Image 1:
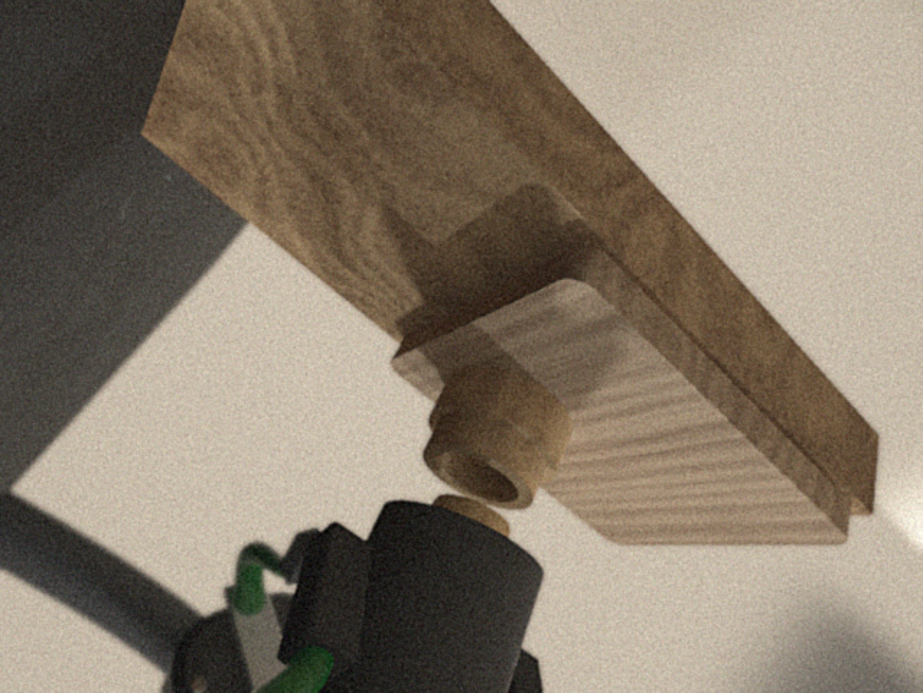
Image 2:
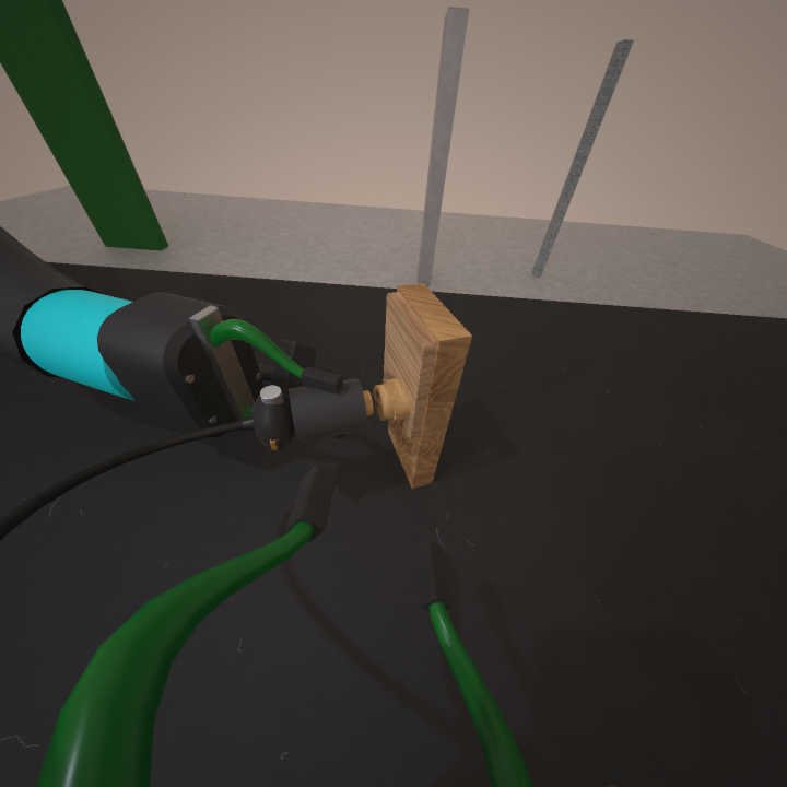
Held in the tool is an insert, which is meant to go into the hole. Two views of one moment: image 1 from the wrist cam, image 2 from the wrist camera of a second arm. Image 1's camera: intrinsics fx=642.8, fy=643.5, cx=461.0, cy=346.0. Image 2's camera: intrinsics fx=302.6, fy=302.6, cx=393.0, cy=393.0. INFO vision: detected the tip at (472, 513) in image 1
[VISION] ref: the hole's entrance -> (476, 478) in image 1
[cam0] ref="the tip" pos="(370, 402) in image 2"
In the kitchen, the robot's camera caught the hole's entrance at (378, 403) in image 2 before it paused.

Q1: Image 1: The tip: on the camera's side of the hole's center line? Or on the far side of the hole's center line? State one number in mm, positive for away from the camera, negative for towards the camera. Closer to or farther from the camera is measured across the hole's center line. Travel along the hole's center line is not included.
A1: 2.1
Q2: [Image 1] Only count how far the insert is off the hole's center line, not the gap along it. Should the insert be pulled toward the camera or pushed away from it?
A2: pulled
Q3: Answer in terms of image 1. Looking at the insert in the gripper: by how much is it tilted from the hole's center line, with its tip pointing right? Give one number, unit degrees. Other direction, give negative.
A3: -2
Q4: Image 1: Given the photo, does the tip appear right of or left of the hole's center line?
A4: right
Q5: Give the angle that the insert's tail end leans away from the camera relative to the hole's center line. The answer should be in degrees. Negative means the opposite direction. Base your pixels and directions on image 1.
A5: 1
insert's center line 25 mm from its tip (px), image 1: (416, 654)
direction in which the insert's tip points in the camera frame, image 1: [0.37, -0.77, 0.51]
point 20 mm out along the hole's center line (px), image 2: (346, 409)
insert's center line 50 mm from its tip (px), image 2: (282, 417)
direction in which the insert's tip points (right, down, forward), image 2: [0.94, -0.16, 0.29]
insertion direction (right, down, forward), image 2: [0.94, -0.19, 0.27]
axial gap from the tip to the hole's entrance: 5.5 mm
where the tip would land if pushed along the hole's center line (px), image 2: (378, 401)
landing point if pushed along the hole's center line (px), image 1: (484, 487)
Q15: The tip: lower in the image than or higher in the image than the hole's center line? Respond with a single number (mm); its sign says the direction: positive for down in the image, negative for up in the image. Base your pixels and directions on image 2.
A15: -1.3
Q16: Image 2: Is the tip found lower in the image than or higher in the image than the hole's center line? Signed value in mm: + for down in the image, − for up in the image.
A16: -1.3
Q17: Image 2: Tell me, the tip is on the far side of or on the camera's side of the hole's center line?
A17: camera's side
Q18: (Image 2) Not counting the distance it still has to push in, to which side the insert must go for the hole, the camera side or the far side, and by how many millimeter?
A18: To the far side, 2.6 mm.
